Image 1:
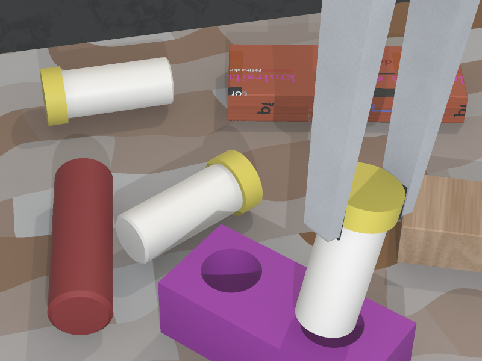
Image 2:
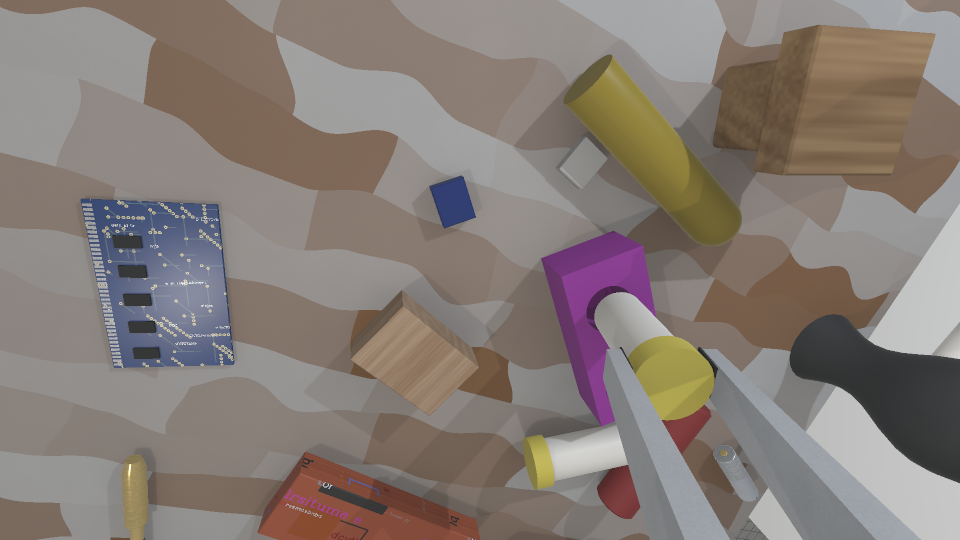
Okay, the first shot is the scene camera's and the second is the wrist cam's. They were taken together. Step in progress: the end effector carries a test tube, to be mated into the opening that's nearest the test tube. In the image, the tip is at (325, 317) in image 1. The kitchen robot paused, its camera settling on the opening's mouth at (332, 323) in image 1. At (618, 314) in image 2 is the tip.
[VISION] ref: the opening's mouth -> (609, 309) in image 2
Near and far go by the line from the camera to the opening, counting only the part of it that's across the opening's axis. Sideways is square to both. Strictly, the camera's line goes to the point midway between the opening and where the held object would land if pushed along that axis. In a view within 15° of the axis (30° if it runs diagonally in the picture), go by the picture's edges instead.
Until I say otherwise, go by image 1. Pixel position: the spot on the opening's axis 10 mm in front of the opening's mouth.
(333, 306)
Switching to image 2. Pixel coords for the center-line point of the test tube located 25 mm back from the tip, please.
(634, 336)
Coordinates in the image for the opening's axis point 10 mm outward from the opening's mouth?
(619, 317)
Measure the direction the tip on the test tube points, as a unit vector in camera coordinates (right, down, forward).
[0.00, -0.29, 0.96]
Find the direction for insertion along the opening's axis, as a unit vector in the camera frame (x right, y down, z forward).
[-0.19, -0.32, 0.93]
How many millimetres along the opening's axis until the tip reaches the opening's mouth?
3.9 mm
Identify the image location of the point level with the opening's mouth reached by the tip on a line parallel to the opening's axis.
(614, 311)
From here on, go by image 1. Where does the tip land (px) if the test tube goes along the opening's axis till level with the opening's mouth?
(324, 324)
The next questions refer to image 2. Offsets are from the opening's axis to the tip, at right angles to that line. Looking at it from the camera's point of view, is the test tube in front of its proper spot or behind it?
behind
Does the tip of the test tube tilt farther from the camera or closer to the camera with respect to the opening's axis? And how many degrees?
10 degrees farther
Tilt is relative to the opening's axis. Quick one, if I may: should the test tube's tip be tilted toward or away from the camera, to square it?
Toward
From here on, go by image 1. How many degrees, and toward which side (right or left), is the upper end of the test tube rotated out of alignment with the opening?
9° to the right
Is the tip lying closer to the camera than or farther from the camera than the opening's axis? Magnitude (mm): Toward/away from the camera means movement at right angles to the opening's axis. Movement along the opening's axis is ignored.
0.8 mm closer
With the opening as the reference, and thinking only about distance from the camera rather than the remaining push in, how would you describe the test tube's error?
Closer to the camera than the target
